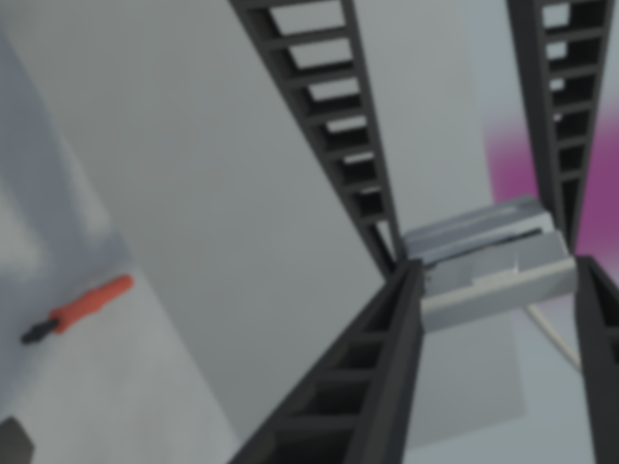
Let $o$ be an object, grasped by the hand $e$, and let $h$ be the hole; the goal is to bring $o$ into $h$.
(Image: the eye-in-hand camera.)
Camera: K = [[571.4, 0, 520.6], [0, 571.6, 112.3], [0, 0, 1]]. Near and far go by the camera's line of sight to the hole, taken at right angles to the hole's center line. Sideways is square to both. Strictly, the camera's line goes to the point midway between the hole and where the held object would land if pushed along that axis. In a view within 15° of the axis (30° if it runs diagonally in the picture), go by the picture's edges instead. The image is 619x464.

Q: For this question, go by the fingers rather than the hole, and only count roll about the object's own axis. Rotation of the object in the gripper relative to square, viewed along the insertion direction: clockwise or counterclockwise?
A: Counterclockwise
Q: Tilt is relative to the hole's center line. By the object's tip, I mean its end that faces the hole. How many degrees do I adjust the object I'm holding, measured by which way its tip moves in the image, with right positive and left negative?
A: -10°
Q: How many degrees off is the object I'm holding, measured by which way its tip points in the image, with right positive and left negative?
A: 10°
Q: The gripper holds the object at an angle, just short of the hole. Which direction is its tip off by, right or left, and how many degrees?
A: Right, 10 degrees
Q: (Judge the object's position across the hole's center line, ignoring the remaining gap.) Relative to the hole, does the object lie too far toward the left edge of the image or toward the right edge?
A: It lies too far toward the right edge.
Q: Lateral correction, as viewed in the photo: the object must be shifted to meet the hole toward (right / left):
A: Left
